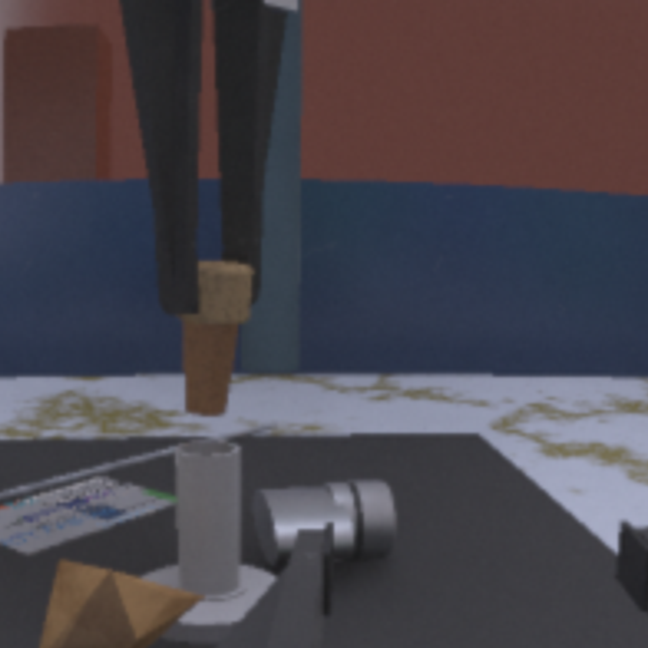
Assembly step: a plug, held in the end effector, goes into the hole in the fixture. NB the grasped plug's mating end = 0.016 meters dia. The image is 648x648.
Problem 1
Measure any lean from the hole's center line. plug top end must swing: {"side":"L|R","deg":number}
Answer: {"side":"L","deg":4}
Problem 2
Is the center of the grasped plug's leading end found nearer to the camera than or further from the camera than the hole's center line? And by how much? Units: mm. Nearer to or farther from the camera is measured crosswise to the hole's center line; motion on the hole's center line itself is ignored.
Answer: Hard to tell from this view: probably between 7 mm nearer and 10 mm further. A closer look or another angle would help.
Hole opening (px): (207, 448)
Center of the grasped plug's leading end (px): (205, 411)
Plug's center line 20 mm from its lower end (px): (209, 346)
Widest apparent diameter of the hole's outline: 55 px
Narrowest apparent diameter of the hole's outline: 14 px
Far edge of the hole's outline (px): (207, 441)
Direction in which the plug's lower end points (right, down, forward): [-0.08, 0.95, 0.29]
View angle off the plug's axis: 75 degrees
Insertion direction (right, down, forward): [-0.02, 0.97, 0.26]
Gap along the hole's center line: 11 mm
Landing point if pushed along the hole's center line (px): (206, 446)
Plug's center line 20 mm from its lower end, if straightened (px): (205, 345)
